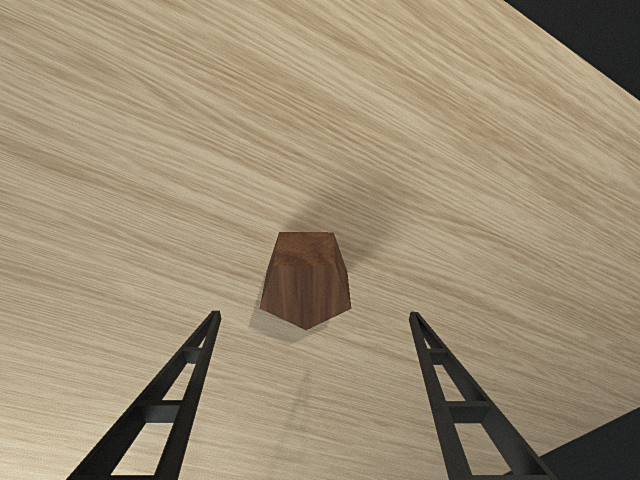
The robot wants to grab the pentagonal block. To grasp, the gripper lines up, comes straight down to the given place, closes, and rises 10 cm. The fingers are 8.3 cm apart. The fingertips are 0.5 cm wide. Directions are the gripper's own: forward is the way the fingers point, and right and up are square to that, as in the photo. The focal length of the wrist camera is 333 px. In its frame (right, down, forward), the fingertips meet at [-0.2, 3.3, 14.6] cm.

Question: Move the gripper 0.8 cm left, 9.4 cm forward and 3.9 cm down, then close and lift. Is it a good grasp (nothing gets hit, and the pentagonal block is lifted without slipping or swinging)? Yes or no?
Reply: Yes

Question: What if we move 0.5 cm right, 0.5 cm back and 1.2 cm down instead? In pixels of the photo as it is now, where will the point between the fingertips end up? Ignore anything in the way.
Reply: [326, 342]

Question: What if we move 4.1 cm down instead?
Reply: [314, 369]

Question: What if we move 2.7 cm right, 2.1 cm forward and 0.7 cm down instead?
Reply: [368, 293]

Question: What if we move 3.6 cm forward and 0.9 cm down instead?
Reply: [315, 275]

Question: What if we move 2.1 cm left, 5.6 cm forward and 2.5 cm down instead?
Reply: [281, 273]

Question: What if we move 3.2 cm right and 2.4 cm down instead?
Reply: [380, 350]

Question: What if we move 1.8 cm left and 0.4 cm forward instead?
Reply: [275, 308]

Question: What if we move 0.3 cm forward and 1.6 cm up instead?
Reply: [315, 283]
